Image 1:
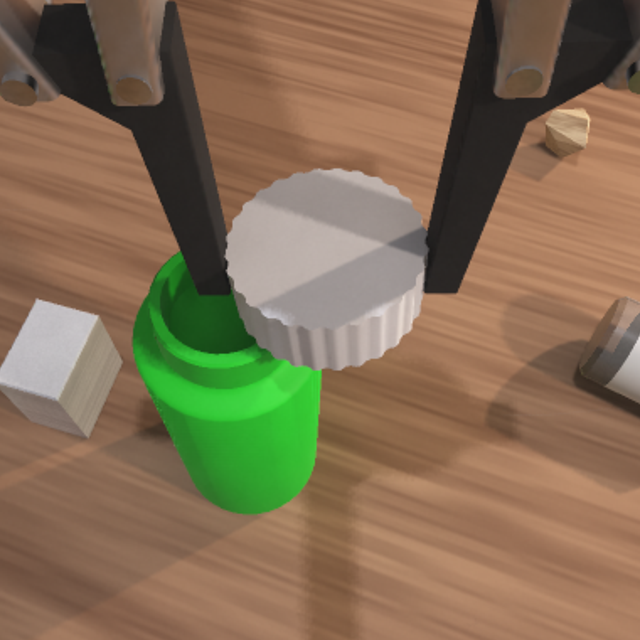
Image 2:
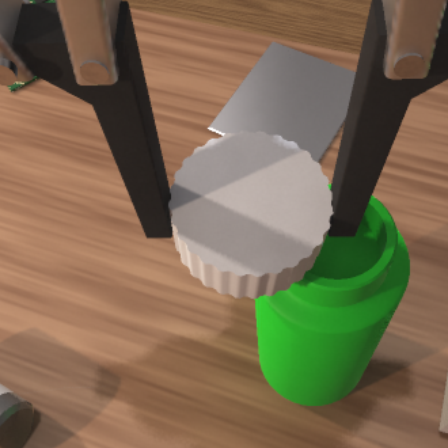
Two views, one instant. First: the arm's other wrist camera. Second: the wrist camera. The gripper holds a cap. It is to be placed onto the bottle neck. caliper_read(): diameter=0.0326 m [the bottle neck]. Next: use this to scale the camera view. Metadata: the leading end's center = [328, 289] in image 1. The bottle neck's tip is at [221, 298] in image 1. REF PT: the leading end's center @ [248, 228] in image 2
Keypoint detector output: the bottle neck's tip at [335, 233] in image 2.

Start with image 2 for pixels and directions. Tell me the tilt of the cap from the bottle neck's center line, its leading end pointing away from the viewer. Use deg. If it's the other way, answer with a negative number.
4

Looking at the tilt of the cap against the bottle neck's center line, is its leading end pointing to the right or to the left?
Left

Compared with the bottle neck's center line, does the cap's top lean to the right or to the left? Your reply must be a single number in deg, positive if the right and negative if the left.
5

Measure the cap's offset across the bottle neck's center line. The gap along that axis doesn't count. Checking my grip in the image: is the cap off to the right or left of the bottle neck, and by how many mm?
Left, 23 mm

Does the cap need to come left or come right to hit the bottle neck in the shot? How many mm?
Right, 23 mm

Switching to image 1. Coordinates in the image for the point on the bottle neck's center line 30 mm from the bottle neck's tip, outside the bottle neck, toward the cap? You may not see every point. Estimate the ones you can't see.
[205, 213]

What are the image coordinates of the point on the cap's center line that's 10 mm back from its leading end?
[326, 260]

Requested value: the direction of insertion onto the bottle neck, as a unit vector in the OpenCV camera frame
[0.01, 0.44, 0.90]

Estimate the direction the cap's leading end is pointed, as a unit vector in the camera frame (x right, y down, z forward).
[0.09, 0.50, 0.86]

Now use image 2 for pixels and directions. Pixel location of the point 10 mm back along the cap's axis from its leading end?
[249, 210]

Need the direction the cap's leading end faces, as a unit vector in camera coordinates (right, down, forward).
[0.00, 0.35, 0.94]

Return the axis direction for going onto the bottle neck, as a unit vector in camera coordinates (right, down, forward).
[0.08, 0.42, 0.91]

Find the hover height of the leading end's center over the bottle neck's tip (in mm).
4

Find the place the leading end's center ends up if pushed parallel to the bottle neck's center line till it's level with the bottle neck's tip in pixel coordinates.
[248, 236]

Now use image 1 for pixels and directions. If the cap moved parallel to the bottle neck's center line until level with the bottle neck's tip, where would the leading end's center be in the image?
[328, 299]

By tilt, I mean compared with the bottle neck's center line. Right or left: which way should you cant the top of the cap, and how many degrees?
Right, 5 degrees

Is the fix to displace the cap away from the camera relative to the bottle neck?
Yes

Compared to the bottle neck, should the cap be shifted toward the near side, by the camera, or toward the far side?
Toward the far side, 2 mm.

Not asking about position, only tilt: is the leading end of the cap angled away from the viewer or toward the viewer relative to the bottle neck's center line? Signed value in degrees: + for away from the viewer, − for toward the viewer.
-4

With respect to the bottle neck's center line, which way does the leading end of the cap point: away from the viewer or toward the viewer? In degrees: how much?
4° toward
